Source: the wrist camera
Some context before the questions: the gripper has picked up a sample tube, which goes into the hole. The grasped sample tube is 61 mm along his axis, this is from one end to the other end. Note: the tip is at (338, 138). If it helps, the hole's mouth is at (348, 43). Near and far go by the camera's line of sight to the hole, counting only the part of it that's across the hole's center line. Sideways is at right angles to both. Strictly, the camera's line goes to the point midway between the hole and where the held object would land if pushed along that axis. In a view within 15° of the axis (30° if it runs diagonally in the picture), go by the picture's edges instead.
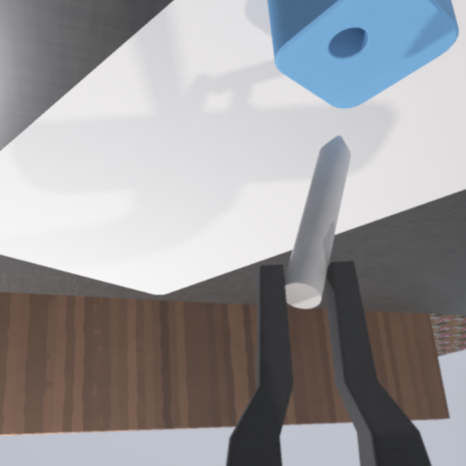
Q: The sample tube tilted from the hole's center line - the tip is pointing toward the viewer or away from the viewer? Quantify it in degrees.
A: away, 25°

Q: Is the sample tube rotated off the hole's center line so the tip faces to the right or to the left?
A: right

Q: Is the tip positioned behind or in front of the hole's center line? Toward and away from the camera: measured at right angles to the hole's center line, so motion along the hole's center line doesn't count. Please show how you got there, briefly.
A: Tip at (338, 138), hole at (348, 43)
Gap along the axis ≈ 13.0 mm
Pushed straight in, it lands at (332, 102)
Its miss has a component of 51.6 px away from the viewer
Scale that way ≈ 2.34 px/mm
Offset = 51.6 / 2.34 = 22.1 mm
Final answer: behind

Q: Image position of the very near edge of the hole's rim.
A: (346, 29)

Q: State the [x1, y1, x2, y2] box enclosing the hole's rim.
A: [329, 28, 368, 58]

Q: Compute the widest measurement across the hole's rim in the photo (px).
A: 42 px

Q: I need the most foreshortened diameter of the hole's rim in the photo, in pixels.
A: 27 px

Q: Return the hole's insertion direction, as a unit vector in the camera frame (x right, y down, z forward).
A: [-0.05, -0.95, 0.30]

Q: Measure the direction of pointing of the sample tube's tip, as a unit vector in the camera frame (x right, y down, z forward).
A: [0.30, -0.77, 0.57]

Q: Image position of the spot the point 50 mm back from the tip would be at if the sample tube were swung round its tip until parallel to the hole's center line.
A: (363, 298)

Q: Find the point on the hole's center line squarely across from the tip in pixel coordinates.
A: (355, 84)
